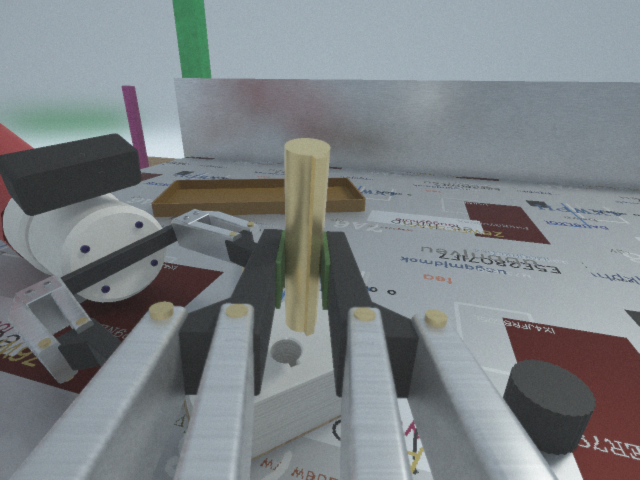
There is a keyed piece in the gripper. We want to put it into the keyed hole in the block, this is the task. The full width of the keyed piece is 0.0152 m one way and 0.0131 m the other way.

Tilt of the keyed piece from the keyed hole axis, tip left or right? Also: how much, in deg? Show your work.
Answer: Tip at [301, 319]
50 mm back along its center line: [304, 216]
If it were straight, that would be at [308, 208]
The difference has a component of 3.4 px left
At about 3.01 px/mm, that's 3.4 / 3.01 = 1.1 mm
Its rear end leans asin(1.1 / 50) = 1° that way, so its tip points right
Answer: right, 1 deg
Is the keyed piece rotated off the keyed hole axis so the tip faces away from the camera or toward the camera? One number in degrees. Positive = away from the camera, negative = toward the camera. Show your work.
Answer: If it were straight, the keyed piece would be seen about 47° from end-on
It's seen about 41° from end-on
Its rear end leans 47 - 41 = 6° toward the camera, so its tip points away from the camera
Answer: 6
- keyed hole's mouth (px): [285, 349]
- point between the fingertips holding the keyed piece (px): [303, 250]
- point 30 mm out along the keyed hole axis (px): [288, 294]
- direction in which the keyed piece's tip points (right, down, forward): [-0.06, 0.80, 0.59]
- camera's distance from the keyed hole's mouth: 15.6 cm
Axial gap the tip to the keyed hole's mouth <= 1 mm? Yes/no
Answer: no
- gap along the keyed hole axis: 15.4 mm
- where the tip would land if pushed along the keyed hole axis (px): [299, 346]
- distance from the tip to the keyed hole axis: 6.0 mm
